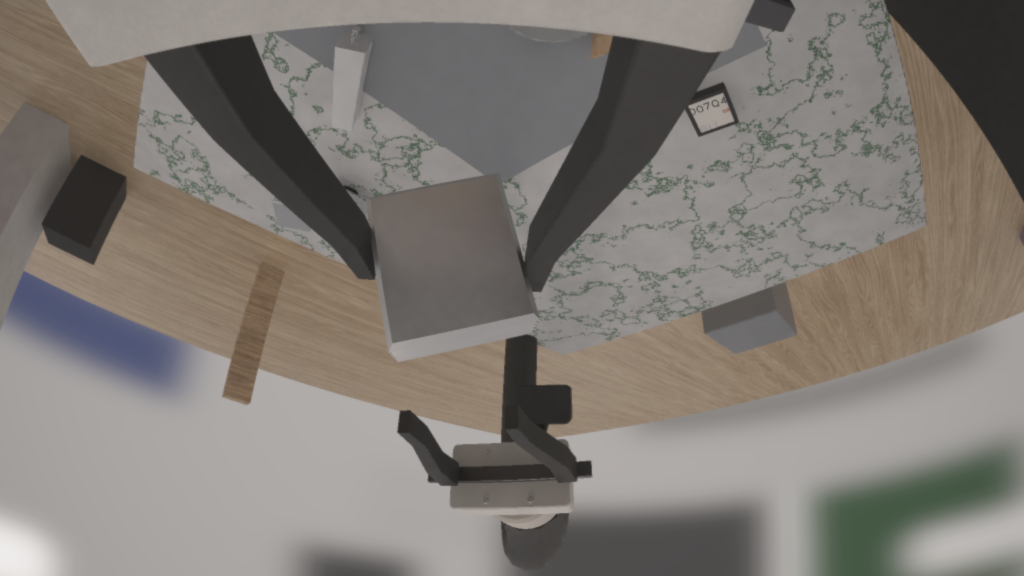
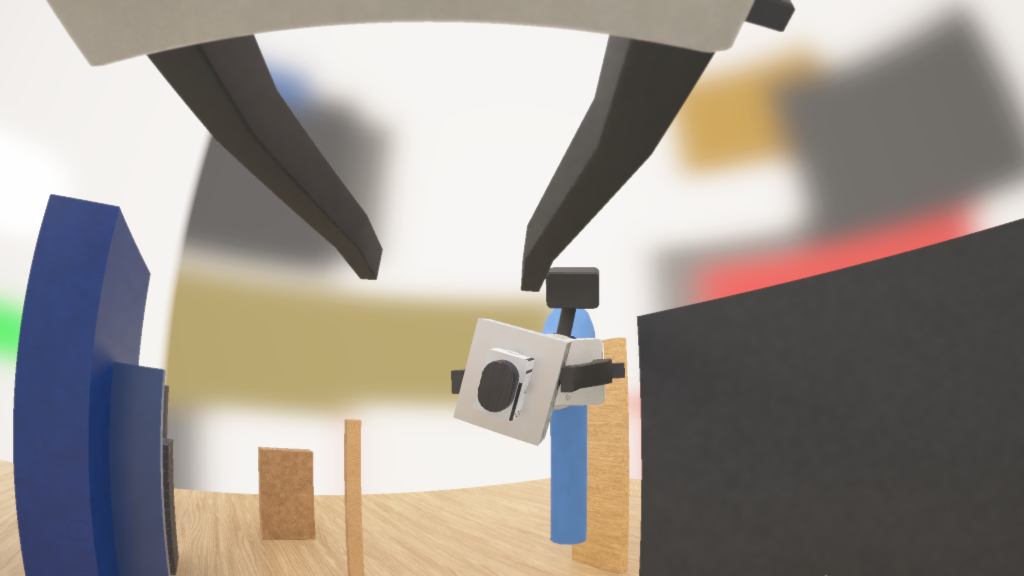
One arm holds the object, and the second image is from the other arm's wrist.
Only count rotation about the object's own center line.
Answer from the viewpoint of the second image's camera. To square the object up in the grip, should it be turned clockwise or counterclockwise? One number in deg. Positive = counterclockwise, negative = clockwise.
17.6
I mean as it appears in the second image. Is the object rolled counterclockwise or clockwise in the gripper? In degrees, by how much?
Clockwise, 17.6 deg
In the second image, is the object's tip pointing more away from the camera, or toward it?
Toward
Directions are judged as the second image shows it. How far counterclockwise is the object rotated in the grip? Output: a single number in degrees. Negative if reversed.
-17.6
